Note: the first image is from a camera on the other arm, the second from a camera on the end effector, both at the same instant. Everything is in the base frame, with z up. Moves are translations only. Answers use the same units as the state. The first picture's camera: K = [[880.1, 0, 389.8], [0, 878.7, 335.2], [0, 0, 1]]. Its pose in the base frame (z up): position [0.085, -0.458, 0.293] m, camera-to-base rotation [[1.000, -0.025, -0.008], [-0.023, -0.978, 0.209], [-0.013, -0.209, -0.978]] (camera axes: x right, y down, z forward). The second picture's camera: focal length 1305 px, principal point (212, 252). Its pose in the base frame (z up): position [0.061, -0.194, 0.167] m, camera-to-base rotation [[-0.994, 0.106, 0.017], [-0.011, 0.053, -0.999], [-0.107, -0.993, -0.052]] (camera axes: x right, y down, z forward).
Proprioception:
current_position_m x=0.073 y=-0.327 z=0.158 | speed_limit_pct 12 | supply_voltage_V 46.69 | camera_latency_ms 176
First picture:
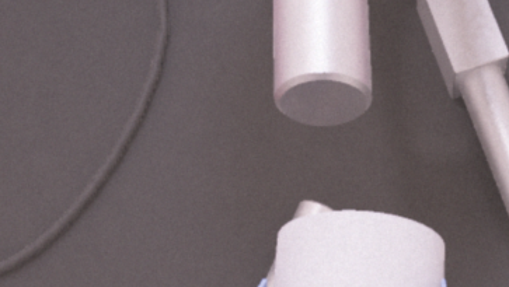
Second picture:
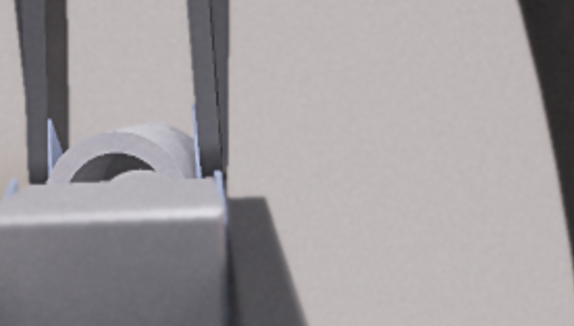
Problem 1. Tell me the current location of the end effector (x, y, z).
x=0.073 y=-0.327 z=0.158
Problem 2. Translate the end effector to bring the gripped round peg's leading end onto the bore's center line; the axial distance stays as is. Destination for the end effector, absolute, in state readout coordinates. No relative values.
x=0.081 y=-0.327 z=0.159
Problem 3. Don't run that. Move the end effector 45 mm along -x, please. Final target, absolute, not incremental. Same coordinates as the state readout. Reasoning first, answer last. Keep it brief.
Now at x=0.073 y=-0.327 z=0.158
Move by x=-0.045 y=0.000 z=0.000
x: 0.073 - 0.045 = 0.028
y: -0.327 + 0.000 = -0.327
z: 0.158 + 0.000 = 0.158
Final answer: x=0.028 y=-0.327 z=0.158
